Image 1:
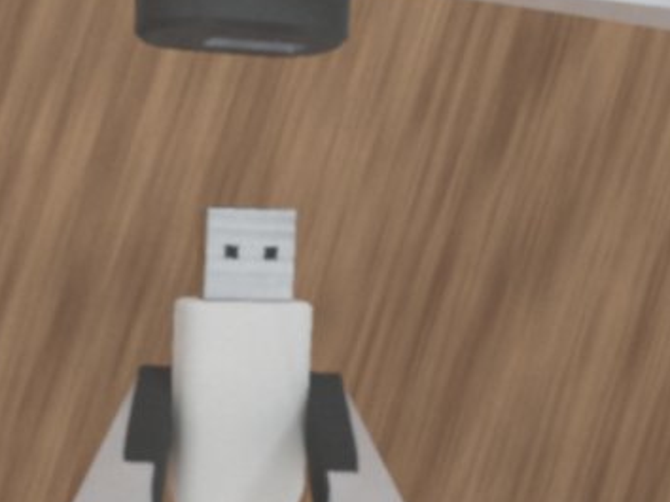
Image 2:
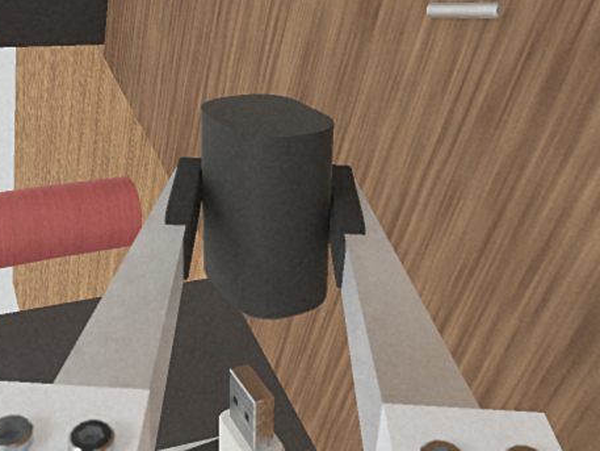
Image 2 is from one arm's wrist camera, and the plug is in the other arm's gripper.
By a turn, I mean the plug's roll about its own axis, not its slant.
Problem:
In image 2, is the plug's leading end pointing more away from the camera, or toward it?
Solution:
Toward
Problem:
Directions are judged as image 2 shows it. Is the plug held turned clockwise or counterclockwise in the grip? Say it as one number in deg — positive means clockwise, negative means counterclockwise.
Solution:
-17
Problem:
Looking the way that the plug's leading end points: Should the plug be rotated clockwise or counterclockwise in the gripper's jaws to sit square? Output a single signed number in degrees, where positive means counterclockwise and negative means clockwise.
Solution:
+17
